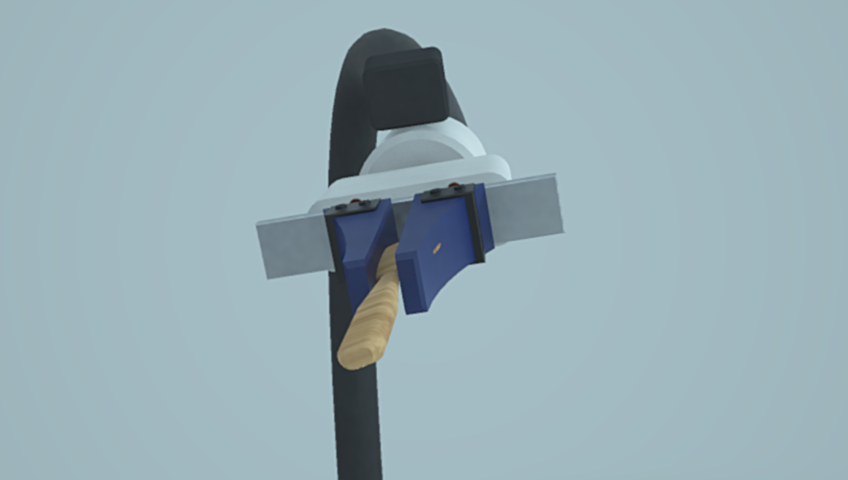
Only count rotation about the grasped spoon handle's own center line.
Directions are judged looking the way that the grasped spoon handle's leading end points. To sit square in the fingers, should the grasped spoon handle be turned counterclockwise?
yes
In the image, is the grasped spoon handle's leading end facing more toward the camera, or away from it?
toward
